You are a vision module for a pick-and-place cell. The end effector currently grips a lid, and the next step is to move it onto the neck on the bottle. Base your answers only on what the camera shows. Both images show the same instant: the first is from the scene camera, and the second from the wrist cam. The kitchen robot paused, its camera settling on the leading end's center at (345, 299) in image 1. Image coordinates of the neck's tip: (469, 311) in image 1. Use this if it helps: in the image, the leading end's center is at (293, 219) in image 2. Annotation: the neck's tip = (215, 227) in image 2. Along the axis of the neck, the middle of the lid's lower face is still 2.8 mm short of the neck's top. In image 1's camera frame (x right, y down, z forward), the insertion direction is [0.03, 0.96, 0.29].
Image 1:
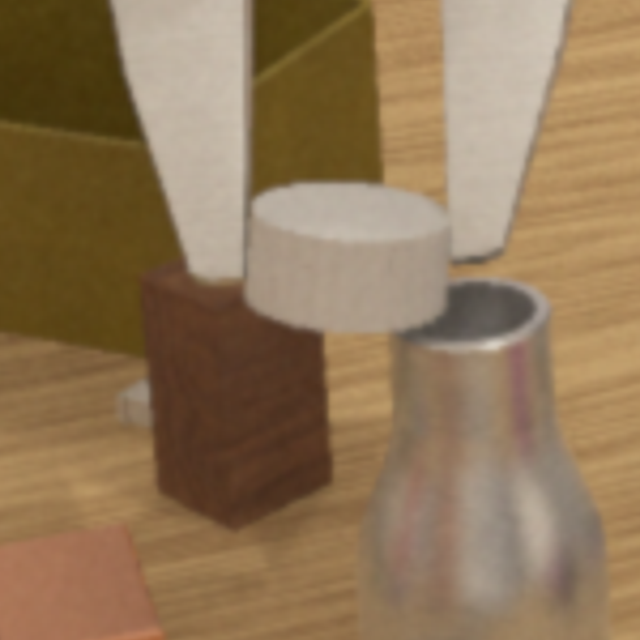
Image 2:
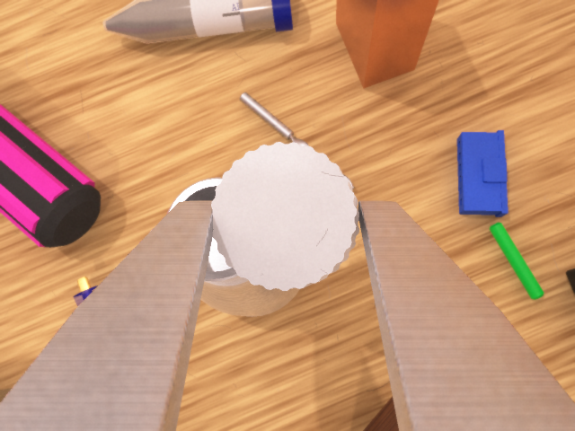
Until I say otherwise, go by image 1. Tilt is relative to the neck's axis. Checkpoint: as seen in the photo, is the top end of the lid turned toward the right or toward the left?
right

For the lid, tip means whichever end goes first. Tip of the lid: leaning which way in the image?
Left

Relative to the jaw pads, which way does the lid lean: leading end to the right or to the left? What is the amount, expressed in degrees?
Left, 11°

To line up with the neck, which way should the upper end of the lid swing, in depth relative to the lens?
Toward the lens

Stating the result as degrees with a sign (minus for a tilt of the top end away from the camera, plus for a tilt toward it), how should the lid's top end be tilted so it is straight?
+7°
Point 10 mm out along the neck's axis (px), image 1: (466, 251)
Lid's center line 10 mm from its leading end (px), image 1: (350, 237)
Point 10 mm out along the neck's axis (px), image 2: (205, 219)
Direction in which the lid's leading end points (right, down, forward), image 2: [0.18, 0.07, 0.98]
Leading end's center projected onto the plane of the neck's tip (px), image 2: (294, 222)
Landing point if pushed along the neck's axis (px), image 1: (346, 316)

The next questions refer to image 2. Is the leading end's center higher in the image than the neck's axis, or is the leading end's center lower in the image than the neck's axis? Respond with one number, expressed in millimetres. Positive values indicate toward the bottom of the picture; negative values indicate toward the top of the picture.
-1.2

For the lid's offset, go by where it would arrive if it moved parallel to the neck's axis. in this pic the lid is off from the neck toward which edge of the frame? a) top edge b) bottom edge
a
